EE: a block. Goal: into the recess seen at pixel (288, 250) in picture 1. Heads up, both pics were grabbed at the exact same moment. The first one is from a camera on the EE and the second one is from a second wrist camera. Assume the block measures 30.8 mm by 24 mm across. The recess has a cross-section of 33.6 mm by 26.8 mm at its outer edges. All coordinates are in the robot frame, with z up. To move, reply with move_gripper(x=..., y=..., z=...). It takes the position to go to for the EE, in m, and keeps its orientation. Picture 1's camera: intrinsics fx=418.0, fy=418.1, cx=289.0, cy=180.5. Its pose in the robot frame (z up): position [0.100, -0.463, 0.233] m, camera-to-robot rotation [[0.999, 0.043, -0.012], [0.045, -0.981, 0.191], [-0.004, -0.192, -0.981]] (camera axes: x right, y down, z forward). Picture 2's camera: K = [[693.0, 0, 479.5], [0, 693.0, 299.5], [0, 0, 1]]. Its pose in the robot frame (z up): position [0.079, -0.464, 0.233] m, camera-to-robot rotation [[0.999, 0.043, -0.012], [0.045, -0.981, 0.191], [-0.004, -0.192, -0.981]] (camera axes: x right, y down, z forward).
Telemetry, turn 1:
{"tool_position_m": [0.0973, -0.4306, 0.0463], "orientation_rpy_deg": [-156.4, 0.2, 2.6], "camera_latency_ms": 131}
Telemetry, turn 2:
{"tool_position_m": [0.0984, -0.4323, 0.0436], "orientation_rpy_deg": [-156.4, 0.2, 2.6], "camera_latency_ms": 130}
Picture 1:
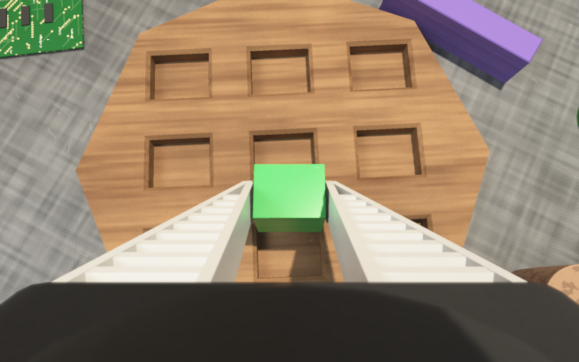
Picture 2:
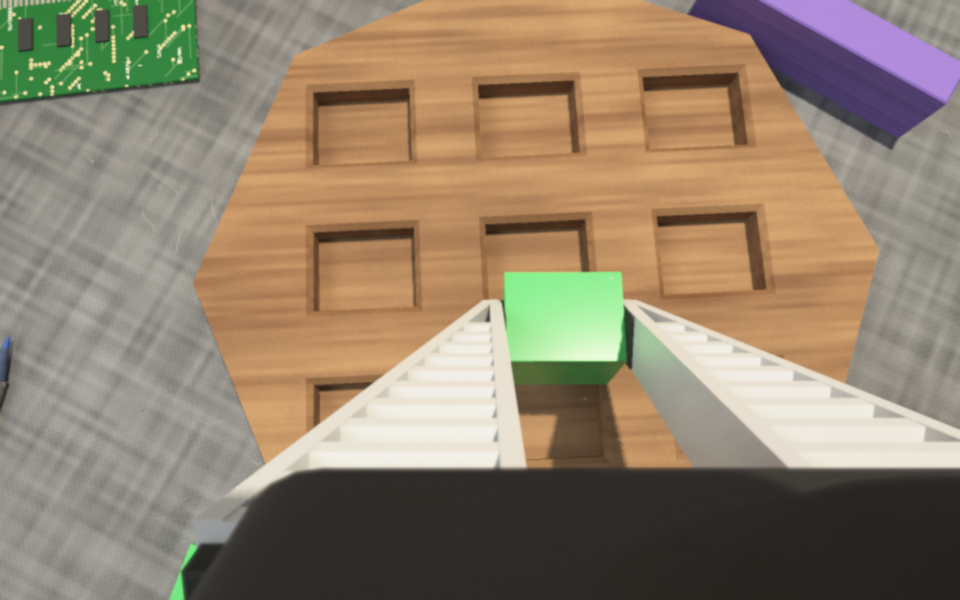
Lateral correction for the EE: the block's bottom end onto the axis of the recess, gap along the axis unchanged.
move_gripper(x=0.0987, y=-0.4529, z=0.0436)
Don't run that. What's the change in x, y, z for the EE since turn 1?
[0.0011, -0.0017, -0.0027]
